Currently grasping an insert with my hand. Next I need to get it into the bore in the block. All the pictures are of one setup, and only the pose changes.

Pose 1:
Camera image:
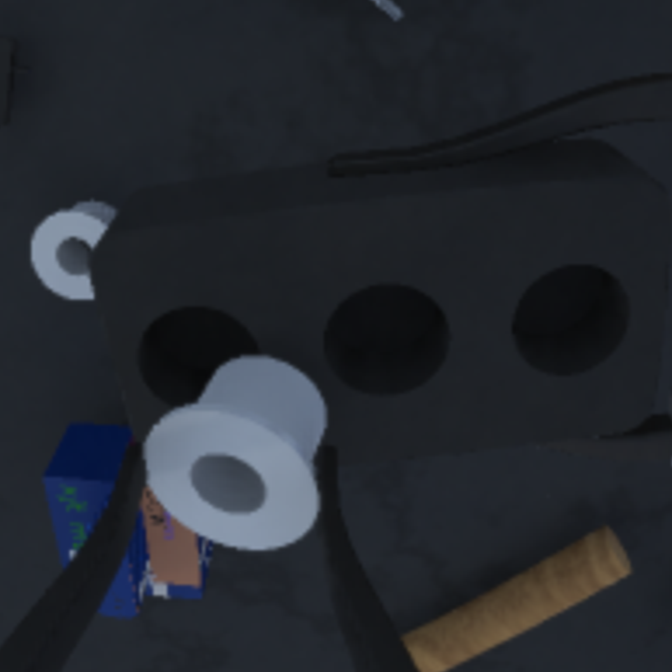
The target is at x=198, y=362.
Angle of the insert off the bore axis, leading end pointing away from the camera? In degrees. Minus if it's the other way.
-7

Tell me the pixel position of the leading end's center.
x=266, y=407

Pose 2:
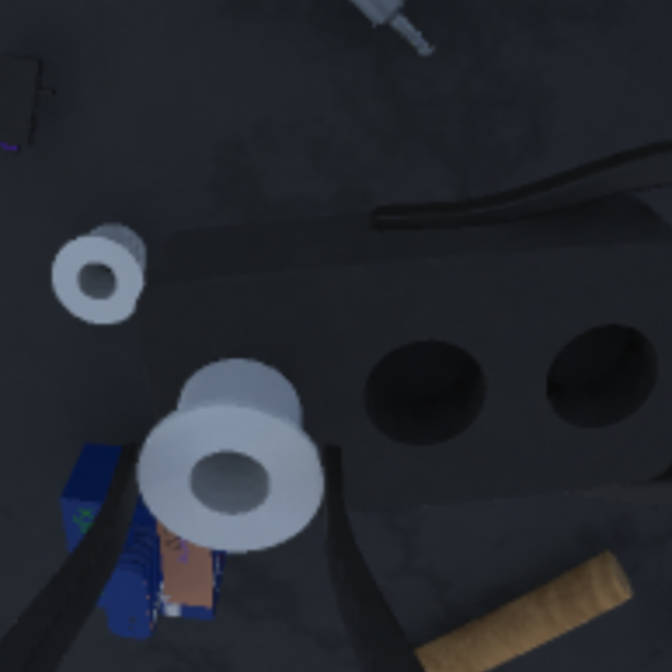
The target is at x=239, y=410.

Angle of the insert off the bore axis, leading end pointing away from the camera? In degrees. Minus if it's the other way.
0

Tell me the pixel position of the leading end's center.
x=239, y=411

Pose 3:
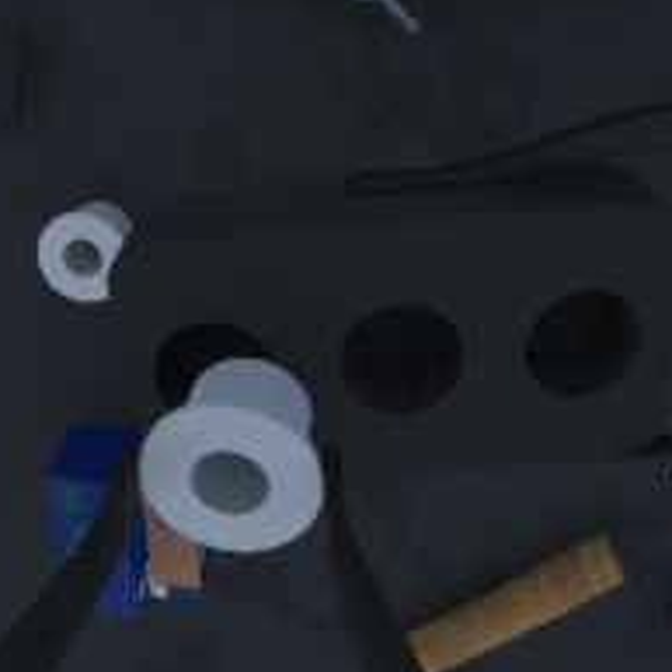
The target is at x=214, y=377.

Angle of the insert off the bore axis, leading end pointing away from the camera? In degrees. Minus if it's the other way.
-1

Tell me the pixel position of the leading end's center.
x=249, y=411

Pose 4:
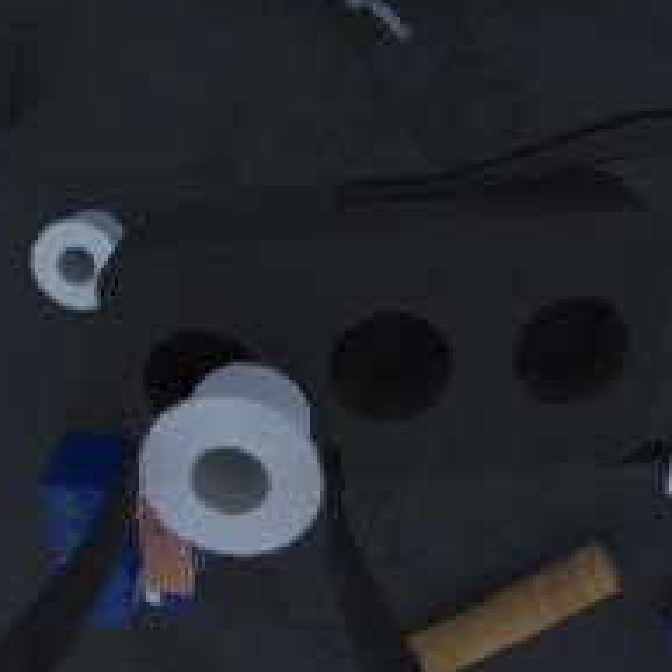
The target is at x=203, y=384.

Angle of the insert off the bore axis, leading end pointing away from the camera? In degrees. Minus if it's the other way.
4

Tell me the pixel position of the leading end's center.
x=249, y=418

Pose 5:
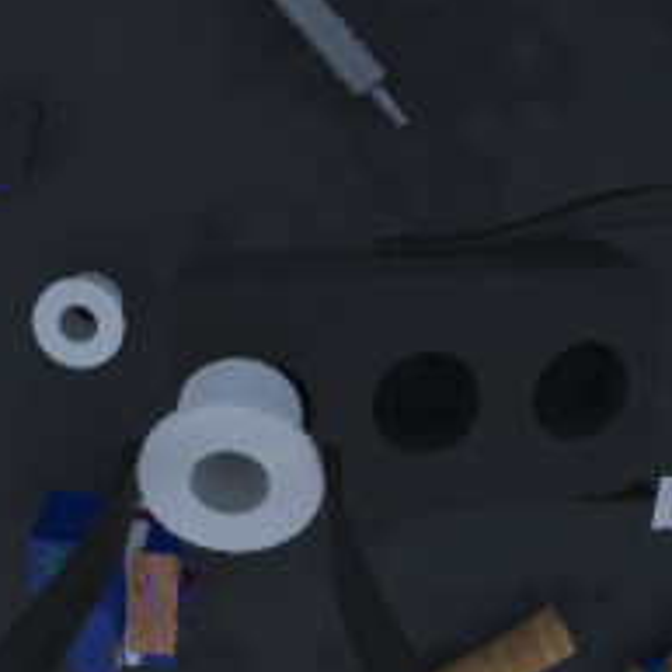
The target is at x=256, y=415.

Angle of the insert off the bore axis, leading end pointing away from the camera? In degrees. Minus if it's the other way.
-8

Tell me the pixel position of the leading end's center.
x=239, y=411

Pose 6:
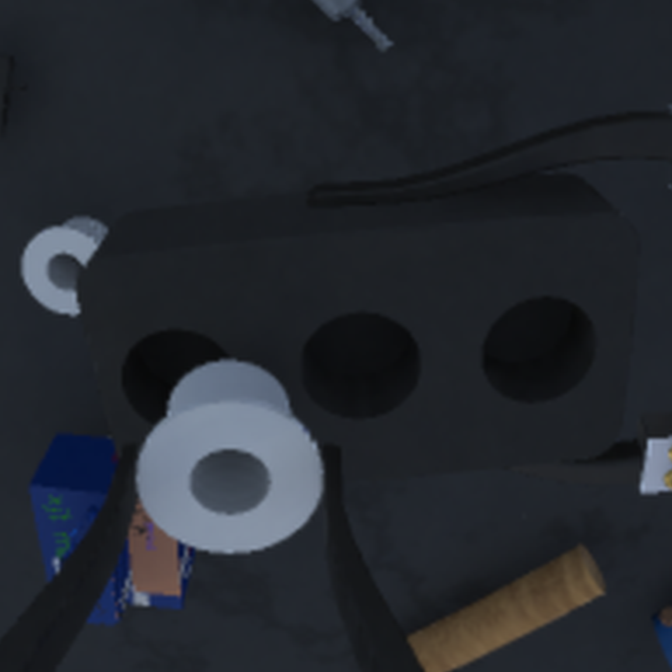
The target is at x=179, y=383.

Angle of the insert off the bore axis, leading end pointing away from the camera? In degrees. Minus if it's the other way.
3

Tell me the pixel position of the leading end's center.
x=228, y=414

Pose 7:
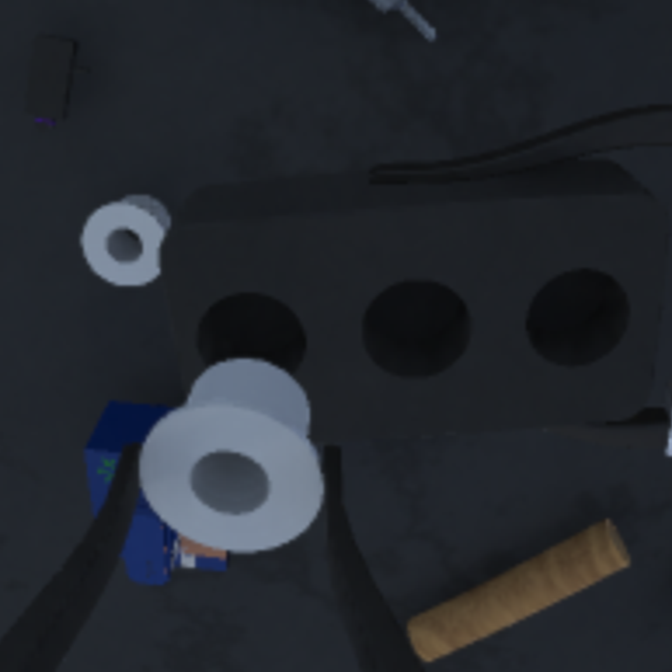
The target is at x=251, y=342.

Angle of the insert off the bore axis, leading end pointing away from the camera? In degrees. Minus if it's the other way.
-1

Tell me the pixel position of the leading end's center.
x=248, y=411

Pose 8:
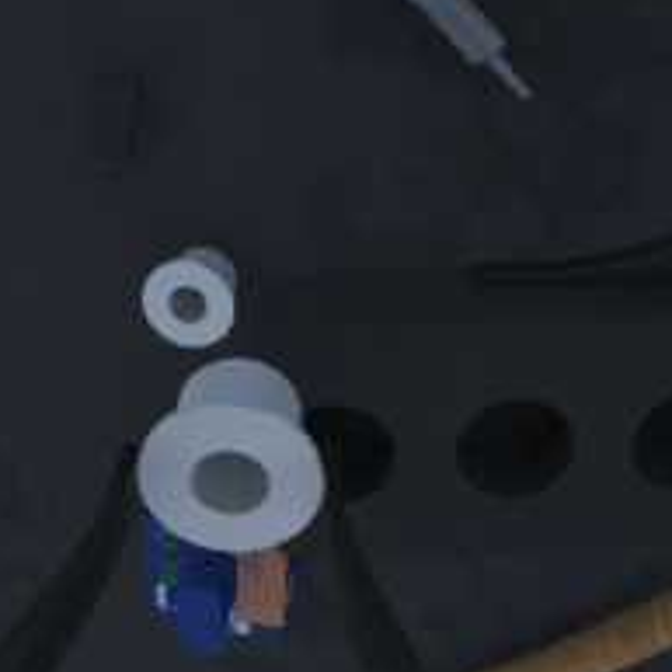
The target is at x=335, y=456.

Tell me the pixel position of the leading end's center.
x=239, y=411
